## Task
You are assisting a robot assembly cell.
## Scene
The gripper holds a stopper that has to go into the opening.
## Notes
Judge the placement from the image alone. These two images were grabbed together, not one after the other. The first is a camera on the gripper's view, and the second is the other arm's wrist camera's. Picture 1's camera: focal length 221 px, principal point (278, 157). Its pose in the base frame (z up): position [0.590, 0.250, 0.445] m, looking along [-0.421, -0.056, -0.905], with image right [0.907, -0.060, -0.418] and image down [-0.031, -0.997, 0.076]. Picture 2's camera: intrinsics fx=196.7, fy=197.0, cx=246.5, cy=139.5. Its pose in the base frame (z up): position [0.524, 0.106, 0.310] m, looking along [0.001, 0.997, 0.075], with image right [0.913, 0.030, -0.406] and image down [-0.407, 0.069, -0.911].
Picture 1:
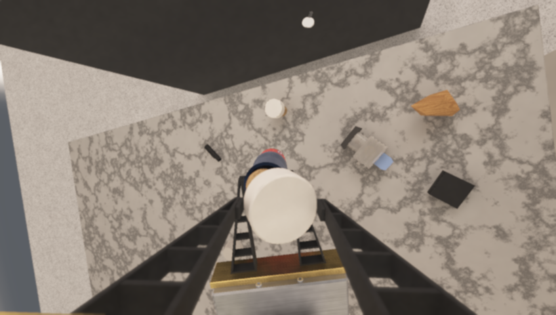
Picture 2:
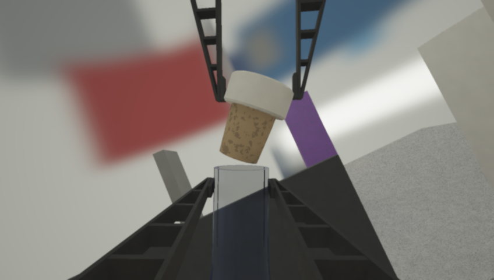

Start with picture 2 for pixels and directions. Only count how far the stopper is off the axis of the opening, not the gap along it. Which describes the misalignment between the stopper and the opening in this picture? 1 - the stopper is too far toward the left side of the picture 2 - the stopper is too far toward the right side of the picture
1
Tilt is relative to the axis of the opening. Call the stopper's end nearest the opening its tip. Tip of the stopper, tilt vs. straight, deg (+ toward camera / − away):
-7°
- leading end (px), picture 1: (262, 185)
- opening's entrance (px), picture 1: (266, 184)
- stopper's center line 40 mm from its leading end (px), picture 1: (282, 207)
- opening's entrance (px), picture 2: (241, 167)
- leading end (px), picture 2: (238, 156)
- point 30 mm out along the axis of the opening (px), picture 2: (242, 116)
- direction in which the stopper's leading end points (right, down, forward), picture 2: [-0.32, 0.94, 0.08]
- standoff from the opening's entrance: 6 mm
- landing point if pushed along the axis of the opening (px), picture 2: (238, 167)
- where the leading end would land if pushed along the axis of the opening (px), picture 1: (263, 183)
